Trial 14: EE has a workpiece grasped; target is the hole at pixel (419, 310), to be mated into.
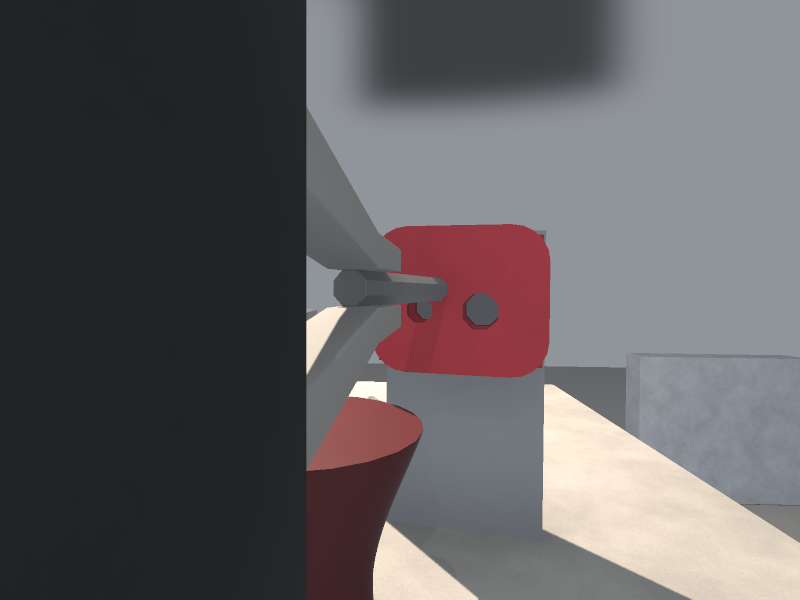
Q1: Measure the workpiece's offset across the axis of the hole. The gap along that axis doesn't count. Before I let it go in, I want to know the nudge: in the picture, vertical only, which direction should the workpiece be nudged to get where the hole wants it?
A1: Down
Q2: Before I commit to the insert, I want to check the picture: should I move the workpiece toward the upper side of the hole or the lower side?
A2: Move it toward the lower side in the picture.
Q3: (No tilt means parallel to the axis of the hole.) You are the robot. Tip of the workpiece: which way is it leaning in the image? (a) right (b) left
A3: a
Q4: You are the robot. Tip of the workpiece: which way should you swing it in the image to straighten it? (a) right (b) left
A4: b
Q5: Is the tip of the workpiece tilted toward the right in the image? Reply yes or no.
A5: yes
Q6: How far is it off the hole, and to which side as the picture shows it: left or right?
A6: 6.9 mm to the right
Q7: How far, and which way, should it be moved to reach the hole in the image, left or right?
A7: 6.9 mm left
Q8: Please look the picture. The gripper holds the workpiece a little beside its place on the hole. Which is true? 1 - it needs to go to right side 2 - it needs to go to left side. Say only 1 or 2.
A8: 2
